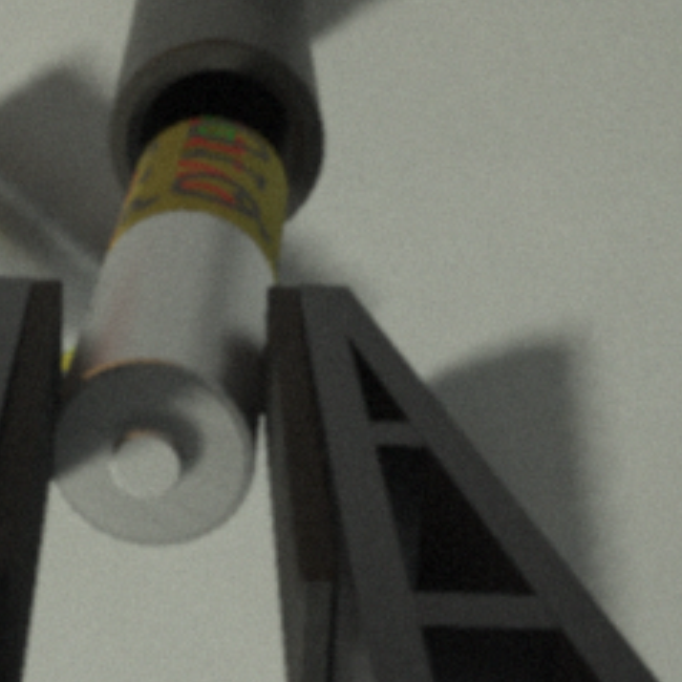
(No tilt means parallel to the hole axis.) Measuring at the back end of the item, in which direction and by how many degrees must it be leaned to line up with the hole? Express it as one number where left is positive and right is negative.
-4°
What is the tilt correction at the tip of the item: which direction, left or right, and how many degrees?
Left, 4°
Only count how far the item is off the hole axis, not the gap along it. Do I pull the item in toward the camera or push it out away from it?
Pull it in toward the camera, 3 mm.
